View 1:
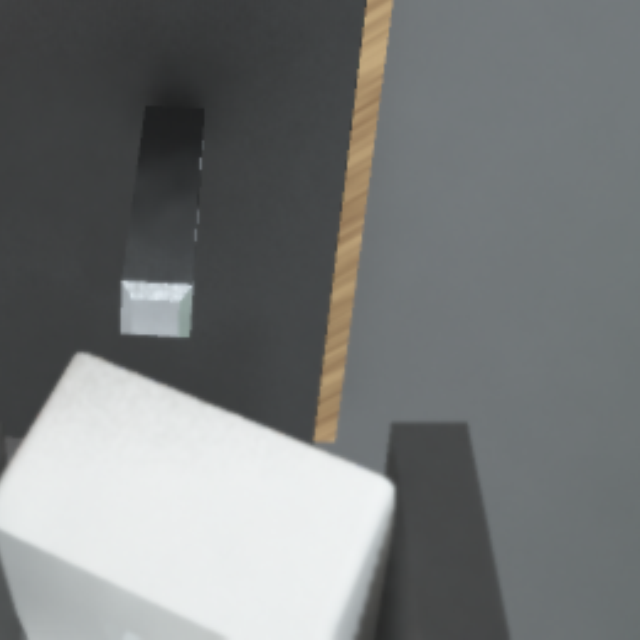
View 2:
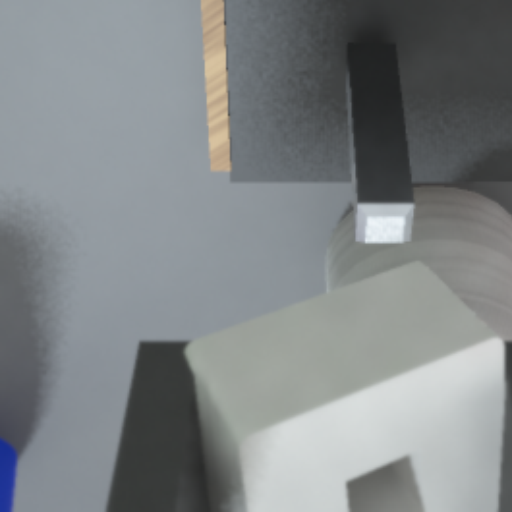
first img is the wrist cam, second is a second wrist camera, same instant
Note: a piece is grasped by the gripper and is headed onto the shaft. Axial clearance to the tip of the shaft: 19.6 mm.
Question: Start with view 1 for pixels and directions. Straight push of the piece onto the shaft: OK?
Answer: No. Swing the piece's back end 23° right and 19° to the near side, pivoting on its leading end. Roll it 2° clockwise, as seen from its back end. Shift the piece 7 mm left and 2 mm to the far side. Then push it straight on.
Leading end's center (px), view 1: (237, 487)
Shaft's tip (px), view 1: (155, 317)
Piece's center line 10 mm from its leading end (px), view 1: (176, 612)
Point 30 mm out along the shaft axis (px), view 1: (124, 620)
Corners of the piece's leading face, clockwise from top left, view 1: (74, 345), (396, 478), (386, 616), (115, 493)
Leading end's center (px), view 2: (319, 401)
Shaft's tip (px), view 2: (385, 230)
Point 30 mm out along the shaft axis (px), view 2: (408, 494)
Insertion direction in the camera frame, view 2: [-0.04, -0.64, 0.77]
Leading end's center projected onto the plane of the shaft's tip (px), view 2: (315, 242)
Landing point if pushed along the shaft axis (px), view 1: (242, 306)
